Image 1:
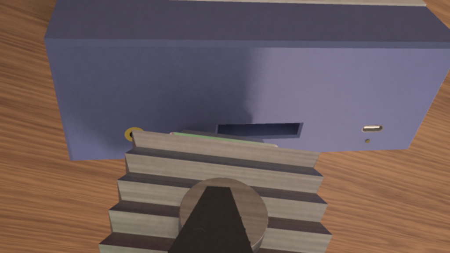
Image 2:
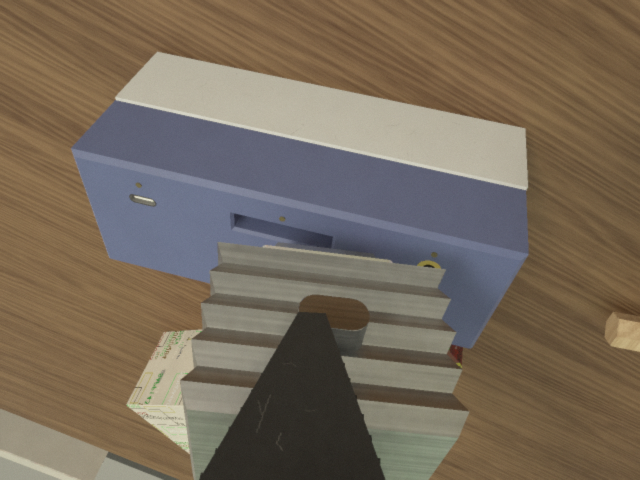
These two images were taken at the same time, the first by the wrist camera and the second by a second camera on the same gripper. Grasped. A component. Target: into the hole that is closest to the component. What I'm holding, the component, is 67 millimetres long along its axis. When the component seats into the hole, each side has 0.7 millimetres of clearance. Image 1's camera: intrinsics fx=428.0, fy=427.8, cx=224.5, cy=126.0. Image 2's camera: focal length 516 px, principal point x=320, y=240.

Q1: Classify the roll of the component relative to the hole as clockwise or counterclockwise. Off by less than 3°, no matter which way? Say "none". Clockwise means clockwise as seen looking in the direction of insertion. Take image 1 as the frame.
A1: none
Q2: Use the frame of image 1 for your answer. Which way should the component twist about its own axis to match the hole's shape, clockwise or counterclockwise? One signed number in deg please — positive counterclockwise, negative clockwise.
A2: 1.6
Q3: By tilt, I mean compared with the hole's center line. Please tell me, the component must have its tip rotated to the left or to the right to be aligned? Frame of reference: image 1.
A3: To the left.
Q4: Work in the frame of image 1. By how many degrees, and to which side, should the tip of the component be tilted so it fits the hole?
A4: 10.9° to the left
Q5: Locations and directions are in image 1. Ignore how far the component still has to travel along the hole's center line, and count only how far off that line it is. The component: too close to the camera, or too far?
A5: Too close
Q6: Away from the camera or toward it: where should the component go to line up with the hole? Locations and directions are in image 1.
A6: Away from it
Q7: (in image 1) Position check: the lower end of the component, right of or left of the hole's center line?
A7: left
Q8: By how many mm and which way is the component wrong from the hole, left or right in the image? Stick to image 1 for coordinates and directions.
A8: 14.7 mm left
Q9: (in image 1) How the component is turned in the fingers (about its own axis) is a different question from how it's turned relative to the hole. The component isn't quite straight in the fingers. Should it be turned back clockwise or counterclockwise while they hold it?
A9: It should be turned back counterclockwise, 5.7 degrees.
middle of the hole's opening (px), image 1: x=259, y=131
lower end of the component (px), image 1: x=222, y=138
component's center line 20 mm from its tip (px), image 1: x=219, y=179
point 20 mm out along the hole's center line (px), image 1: x=269, y=168
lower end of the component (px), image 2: x=324, y=253
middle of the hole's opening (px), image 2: x=281, y=233
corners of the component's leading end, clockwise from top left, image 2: x=278, y=242, x=373, y=253, x=370, y=263, x=277, y=252
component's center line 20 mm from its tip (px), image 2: x=321, y=302
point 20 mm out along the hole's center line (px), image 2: x=262, y=280
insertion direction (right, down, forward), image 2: [0.23, -0.72, 0.66]
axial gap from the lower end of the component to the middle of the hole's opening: 3.6 mm
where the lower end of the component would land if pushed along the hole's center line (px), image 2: x=327, y=244
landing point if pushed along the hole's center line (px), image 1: x=221, y=132
